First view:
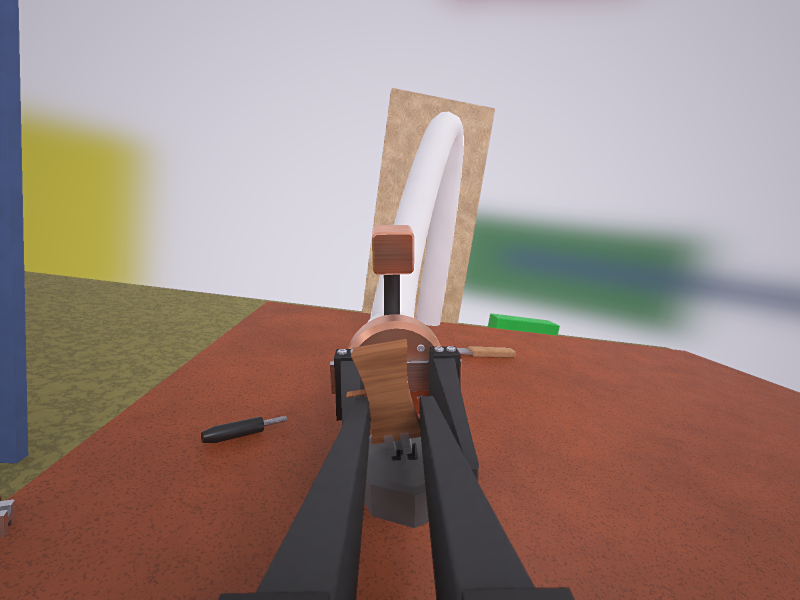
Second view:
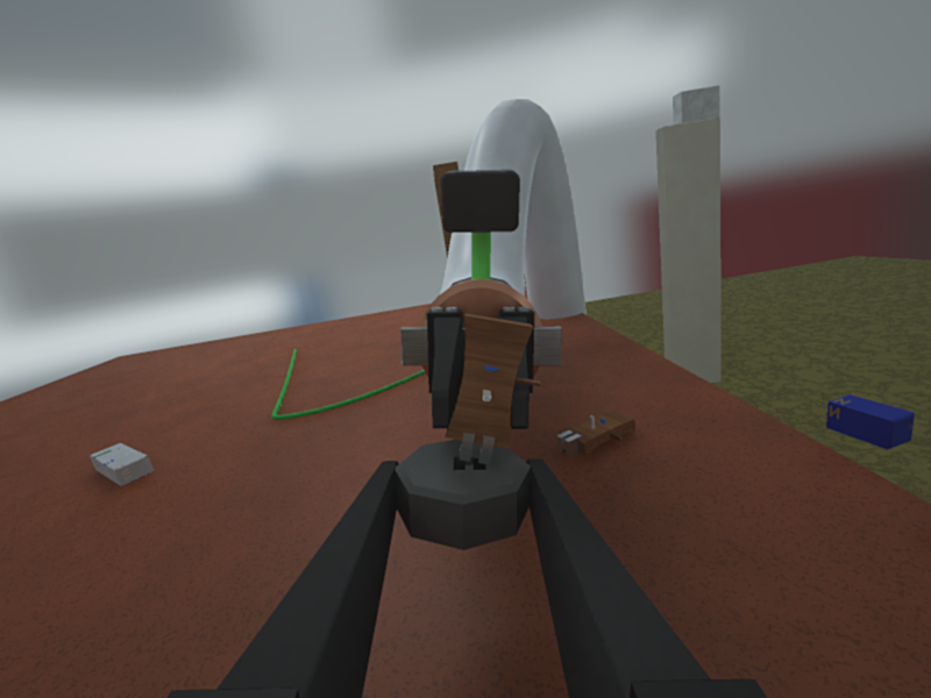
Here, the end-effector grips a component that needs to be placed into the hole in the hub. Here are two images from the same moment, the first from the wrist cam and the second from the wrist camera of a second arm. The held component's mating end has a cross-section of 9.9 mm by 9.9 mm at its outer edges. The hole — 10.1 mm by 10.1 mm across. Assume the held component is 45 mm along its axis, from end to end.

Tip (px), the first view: (399, 447)
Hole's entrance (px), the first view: (404, 451)
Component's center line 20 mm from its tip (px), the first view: (391, 405)
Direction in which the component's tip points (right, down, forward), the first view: [0.17, 0.95, 0.28]
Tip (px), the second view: (474, 456)
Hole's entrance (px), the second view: (469, 462)
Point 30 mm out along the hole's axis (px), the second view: (468, 373)
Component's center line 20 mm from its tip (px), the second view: (484, 397)
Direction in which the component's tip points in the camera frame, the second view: [-0.16, 0.97, 0.16]
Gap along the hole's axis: 2 mm
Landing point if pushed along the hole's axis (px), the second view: (474, 462)
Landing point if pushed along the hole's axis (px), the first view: (399, 451)
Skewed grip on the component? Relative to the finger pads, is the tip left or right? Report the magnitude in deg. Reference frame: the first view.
Right, 10°
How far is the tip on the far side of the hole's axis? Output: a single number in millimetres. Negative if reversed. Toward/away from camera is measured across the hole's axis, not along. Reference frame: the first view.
0
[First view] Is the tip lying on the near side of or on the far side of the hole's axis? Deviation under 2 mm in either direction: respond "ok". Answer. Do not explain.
ok
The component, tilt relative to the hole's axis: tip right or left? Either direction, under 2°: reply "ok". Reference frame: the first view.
Right
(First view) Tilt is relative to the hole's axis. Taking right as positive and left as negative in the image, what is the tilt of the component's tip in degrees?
10°
